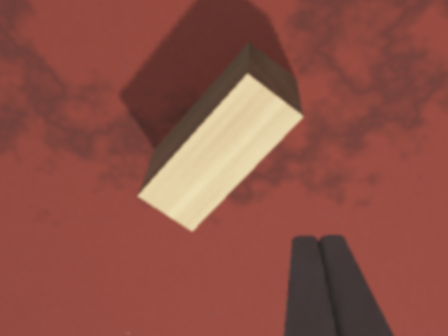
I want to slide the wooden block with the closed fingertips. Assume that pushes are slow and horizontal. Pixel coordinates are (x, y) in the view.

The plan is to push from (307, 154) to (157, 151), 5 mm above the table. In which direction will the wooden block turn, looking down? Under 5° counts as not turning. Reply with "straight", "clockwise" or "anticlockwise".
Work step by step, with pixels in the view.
In the view, it goes mostly left.
The center of mass is at (221, 134). Projected to the push's height, it's at (222, 121).
The push's line passes below the center of mass.
Pushing left, below the center of mass, turns it clockwise.
Answer: clockwise
